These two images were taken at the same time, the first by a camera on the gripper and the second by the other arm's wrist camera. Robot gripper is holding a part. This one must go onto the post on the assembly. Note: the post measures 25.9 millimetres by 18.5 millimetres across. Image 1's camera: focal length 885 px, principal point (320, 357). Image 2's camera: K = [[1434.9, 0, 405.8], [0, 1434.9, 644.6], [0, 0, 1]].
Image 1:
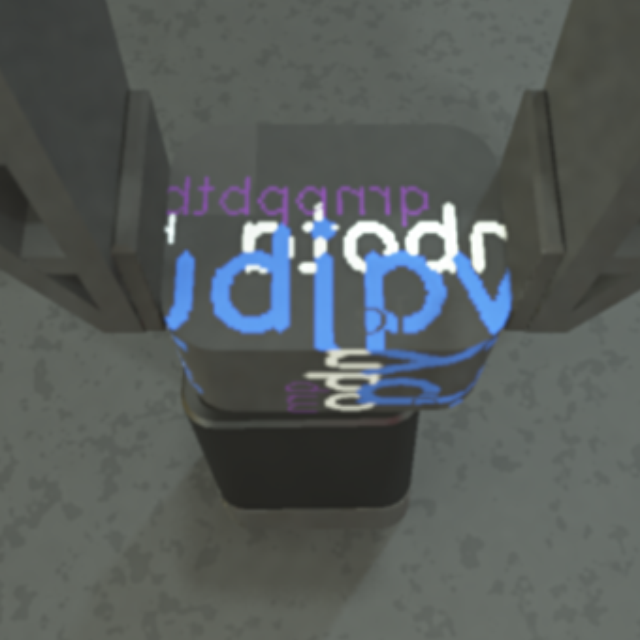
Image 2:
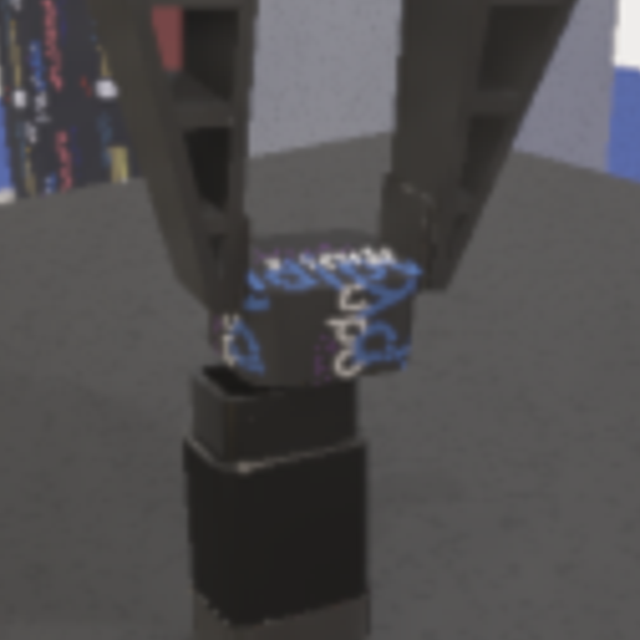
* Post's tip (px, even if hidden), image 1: (295, 296)
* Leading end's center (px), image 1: (332, 308)
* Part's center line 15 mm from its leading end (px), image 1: (335, 239)
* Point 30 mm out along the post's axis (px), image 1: (270, 111)
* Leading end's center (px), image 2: (307, 351)
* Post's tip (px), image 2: (273, 372)
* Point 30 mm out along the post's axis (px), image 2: (267, 199)
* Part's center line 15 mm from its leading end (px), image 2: (313, 268)
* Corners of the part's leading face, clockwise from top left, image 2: (197, 333), (355, 315), (419, 369), (253, 392)
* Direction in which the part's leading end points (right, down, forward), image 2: [-0.11, 0.81, 0.58]
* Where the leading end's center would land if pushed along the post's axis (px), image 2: (308, 376)
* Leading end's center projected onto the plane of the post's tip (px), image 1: (334, 329)
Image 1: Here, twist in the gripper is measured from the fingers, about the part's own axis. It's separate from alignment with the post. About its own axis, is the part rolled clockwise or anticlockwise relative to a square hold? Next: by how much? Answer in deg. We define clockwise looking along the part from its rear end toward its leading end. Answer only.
Anticlockwise, 0.1 deg
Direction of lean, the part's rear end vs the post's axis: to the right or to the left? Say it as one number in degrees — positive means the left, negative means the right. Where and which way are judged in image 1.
-2.1
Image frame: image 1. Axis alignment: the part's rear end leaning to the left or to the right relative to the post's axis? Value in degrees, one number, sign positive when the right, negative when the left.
2.1
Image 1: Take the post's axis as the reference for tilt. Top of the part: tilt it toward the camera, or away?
Away
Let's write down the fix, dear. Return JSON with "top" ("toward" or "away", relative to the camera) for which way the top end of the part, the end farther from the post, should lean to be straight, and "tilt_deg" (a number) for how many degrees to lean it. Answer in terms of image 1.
{"top": "away", "tilt_deg": 6.1}
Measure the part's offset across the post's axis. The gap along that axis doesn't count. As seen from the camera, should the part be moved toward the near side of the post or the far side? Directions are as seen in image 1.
far
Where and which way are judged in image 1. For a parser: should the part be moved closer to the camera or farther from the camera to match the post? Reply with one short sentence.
It should be moved farther from the camera.
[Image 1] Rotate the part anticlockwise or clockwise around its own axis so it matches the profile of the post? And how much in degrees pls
Clockwise, 0.1 deg
